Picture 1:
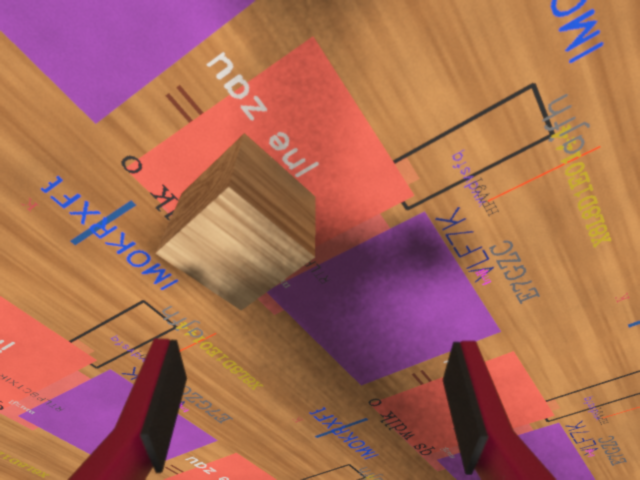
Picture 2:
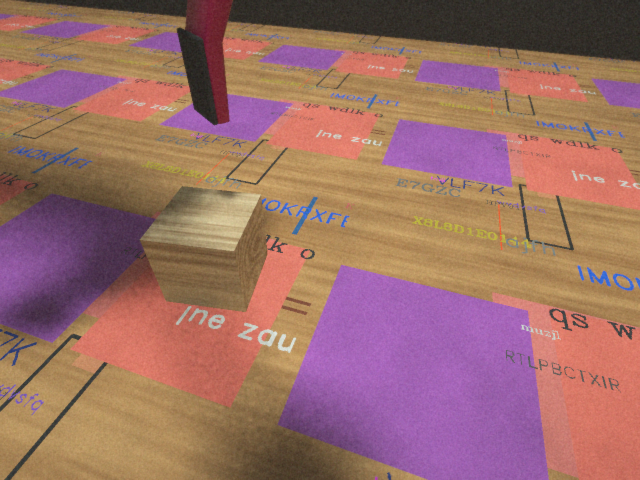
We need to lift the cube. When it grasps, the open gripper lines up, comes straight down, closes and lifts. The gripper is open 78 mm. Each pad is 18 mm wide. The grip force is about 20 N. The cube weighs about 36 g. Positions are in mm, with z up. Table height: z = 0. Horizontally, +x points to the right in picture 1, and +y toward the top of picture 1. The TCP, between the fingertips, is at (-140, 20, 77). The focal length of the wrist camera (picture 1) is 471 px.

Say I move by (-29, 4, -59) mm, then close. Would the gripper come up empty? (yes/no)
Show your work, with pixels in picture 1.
Open fingertips: (142, 229) and (342, 231)
Their height above the table: 18 mm
Way in: clear.
The fingers overlap it by 21 mm from their tips.
Width at the pads: 54 mm
Once gripped, the pads press on it head-on.
Weight: about 36 g
Center of mass: (242, 222), 4 mm horizontally from the middle of where it's gripped
The pads can hold that.
Answer: no

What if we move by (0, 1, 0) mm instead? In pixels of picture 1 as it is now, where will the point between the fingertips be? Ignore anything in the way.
(315, 358)

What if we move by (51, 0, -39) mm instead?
(456, 271)
